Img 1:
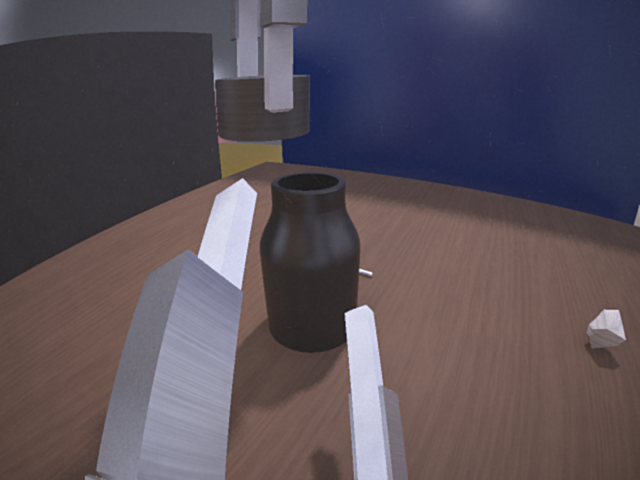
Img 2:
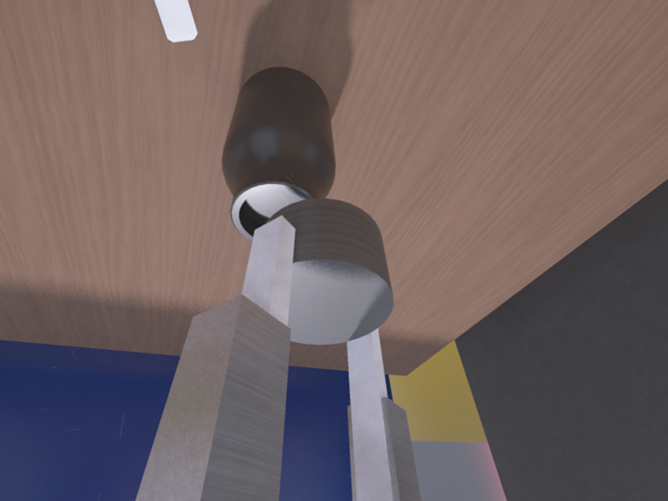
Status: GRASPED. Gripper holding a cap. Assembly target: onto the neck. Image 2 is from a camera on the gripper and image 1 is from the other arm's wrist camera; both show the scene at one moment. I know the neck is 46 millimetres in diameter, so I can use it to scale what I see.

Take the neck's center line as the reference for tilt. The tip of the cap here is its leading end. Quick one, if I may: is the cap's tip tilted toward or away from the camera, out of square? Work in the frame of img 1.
Away
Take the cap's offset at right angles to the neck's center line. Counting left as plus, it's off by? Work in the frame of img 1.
24.6 mm
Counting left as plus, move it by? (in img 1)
-24.6 mm
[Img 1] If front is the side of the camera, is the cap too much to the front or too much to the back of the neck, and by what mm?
Too much to the front, 8.4 mm.
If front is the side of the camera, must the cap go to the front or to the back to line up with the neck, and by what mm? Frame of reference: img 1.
To the back, 8.4 mm.
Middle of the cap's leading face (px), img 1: (263, 131)
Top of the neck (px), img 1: (308, 181)
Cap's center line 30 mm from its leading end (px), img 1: (262, 78)
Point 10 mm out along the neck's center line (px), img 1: (307, 165)
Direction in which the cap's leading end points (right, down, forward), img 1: [-0.02, 0.87, 0.50]
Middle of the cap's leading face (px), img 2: (321, 247)
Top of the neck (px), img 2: (276, 219)
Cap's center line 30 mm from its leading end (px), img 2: (321, 306)
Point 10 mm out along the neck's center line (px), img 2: (275, 233)
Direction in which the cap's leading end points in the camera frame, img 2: [-0.03, -0.71, 0.70]
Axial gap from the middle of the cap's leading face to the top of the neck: 33.0 mm
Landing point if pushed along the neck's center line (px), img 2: (318, 196)
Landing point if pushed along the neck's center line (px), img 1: (267, 187)
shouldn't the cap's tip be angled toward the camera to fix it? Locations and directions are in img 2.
yes
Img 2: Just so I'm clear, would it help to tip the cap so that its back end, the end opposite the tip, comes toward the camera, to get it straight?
No
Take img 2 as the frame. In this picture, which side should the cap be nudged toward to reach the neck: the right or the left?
It should be nudged toward the left.
